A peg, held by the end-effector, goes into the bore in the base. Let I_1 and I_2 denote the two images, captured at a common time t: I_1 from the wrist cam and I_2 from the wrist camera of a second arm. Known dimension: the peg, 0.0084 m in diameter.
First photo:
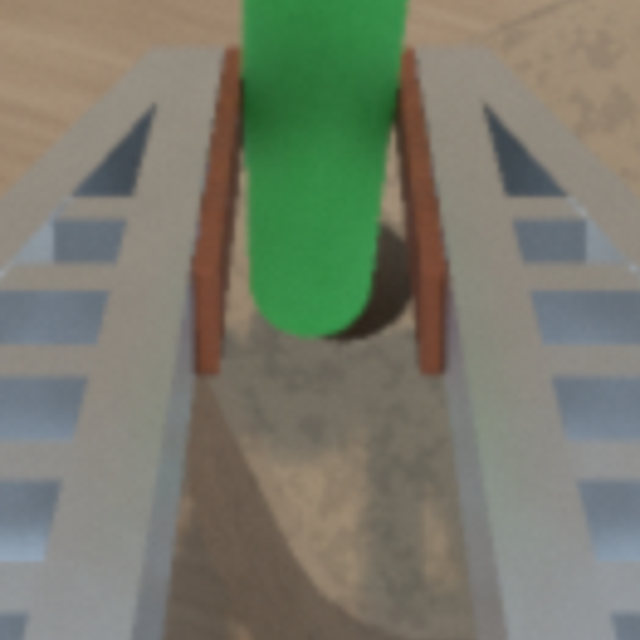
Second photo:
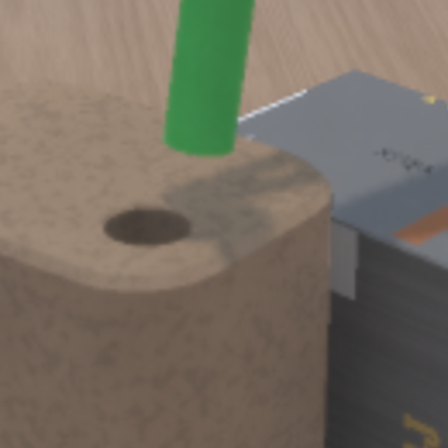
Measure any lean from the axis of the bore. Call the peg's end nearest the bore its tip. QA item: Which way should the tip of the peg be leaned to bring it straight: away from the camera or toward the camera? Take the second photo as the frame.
The tip should be leaned 5° away from the camera.

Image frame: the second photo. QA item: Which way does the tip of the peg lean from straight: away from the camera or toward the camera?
The tip leans 5° toward the camera.

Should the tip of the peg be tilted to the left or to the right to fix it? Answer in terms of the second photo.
The tip should be tilted to the right.

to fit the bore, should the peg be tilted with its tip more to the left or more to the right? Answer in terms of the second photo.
right

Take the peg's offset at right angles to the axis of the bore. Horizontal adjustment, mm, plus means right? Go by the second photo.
-6 mm

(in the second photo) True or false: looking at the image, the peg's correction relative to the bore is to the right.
False

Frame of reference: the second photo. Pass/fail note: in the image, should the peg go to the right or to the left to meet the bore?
To the left
